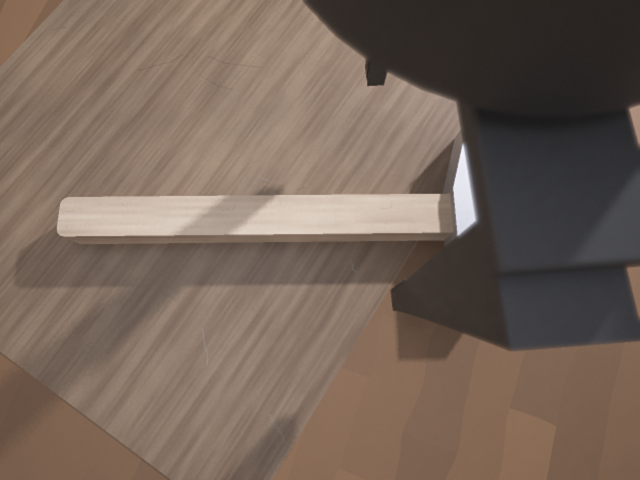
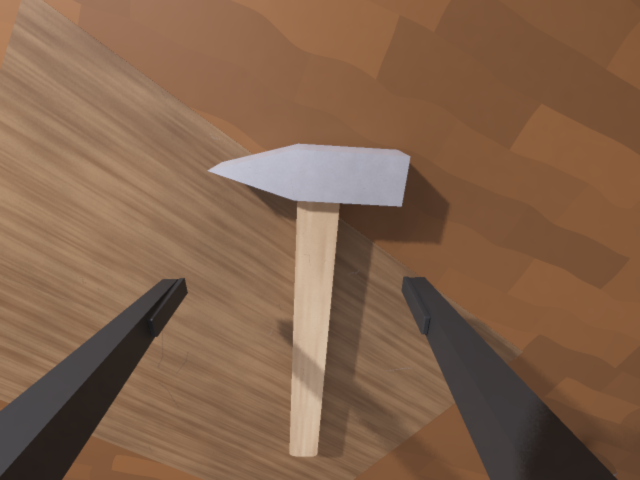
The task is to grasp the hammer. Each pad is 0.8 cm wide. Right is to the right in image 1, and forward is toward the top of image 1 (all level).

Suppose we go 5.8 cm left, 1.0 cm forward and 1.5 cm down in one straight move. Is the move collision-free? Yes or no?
Yes
